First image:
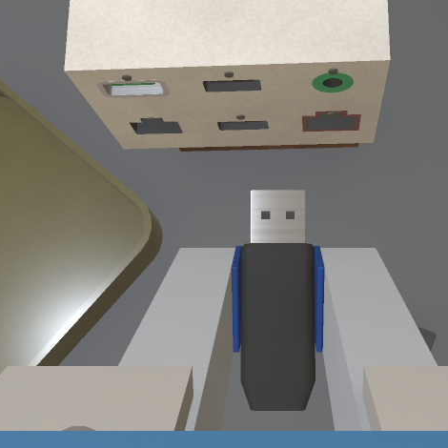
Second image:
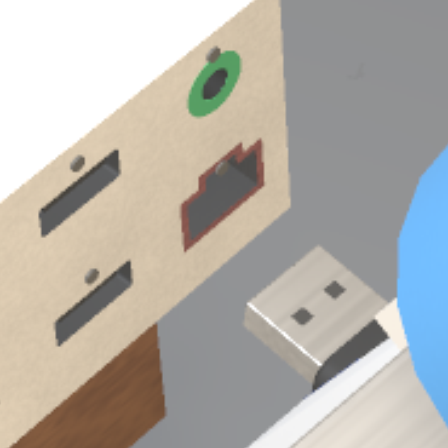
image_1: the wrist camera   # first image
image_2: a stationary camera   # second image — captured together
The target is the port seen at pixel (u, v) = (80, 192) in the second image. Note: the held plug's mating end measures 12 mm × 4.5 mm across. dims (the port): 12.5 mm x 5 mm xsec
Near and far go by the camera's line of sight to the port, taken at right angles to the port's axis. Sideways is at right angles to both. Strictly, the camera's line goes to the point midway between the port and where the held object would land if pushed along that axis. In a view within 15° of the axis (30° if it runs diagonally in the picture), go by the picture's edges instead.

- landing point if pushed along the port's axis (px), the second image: (143, 183)
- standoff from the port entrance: 22 mm
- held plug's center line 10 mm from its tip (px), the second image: (344, 338)
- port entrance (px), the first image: (232, 85)

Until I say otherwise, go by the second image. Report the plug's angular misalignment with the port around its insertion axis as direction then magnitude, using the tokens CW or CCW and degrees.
CW 4

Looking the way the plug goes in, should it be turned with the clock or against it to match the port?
Against it
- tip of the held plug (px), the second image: (280, 284)
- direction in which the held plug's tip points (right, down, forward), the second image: [-0.73, -0.54, 0.42]

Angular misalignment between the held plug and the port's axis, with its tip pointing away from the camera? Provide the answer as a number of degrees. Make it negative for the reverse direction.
-6

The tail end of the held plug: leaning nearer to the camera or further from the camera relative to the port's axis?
further
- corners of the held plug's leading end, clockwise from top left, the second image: (245, 302), (318, 243), (314, 266), (241, 325)
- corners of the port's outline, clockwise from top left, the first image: (201, 81), (259, 79), (261, 90), (205, 92)
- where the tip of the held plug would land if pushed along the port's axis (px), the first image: (277, 99)

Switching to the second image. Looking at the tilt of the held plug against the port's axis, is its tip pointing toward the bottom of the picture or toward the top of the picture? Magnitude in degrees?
3 degrees up
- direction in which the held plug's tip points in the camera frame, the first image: [0.00, -0.99, 0.11]

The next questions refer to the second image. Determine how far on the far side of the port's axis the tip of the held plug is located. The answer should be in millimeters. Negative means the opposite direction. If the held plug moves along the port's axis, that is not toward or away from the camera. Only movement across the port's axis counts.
11

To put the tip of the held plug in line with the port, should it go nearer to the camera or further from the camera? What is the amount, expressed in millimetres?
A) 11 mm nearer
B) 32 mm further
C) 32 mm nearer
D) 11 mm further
A
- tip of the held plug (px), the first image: (277, 191)
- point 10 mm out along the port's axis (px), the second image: (141, 239)
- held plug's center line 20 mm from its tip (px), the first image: (277, 281)
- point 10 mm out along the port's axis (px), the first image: (231, 128)

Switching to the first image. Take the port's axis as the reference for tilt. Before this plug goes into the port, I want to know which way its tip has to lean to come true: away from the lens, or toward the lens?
Away from the lens

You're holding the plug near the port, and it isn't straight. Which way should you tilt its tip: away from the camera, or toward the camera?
away

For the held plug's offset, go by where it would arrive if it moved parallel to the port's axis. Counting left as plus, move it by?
10 mm
